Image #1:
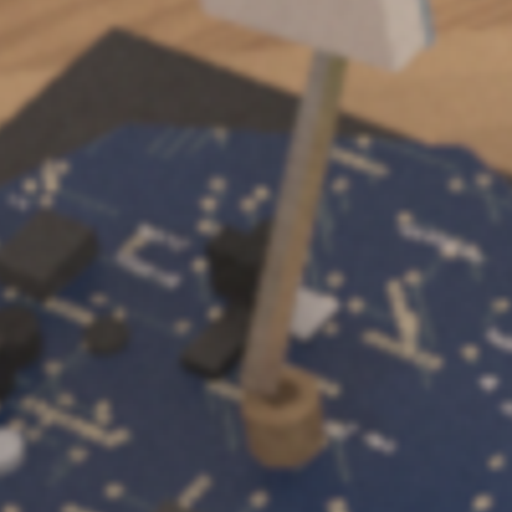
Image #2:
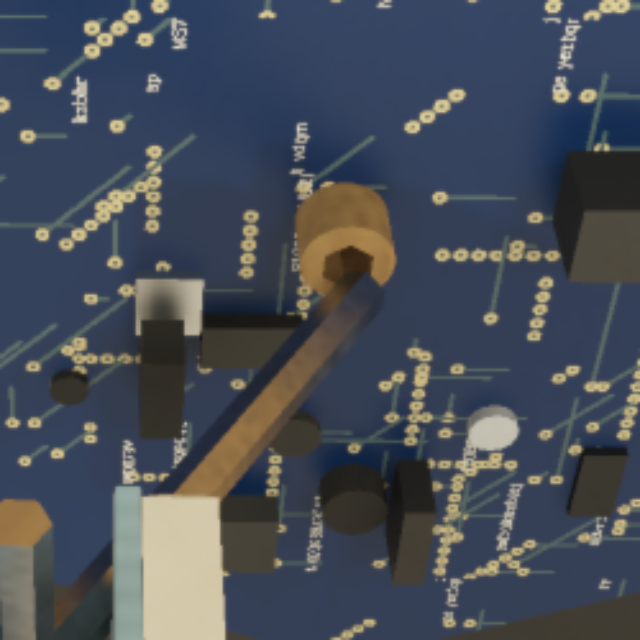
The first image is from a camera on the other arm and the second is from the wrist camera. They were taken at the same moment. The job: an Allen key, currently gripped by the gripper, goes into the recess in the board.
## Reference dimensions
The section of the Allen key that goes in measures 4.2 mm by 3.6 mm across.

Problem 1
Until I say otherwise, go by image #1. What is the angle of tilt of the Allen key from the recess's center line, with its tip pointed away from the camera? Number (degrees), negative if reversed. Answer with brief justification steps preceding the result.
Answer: If it were straight, the Allen key would be seen about 47° from end-on
It's seen about 74° from end-on
Its back end leans 74 - 47 = 27° farther from the camera, so its tip points closer to the camera
Answer: -27

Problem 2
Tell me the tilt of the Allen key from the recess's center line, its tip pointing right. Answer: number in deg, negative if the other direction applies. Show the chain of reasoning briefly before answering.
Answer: Tip at [257, 389]
30 mm back along its center line: [323, 89]
If it were straight, that would be at [218, 150]
The difference has a component of 115.8 px right
At about 10.41 px/mm, that's 115.8 / 10.41 = 11.1 mm
Its back end leans asin(11.1 / 30) = 22° that way, so its tip points left
Answer: -22

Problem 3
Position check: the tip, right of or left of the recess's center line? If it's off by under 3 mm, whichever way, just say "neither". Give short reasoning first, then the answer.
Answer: Tip at [257, 389], recess at [279, 392]
Gap along the axis ≈ 1.0 mm
Pushed straight in, it lands at [259, 397]
Its miss has a component of 21.0 px left
Scale that way ≈ 10.2 px/mm
Offset = 21.0 / 10.2 = 2.1 mm
Answer: neither

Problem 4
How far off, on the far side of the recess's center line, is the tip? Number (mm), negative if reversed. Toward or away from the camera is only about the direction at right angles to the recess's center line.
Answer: -0.1
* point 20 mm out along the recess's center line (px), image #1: [254, 236]
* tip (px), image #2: [365, 288]
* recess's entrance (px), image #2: [347, 266]
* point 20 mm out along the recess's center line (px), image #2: [372, 444]
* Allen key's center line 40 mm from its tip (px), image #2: [88, 611]
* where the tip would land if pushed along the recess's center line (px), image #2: [364, 280]

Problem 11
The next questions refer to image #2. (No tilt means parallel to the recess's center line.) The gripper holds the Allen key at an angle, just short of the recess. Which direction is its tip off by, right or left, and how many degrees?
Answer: Right, 33 degrees

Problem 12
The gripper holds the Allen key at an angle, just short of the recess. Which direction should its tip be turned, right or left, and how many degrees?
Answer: Left, 33 degrees
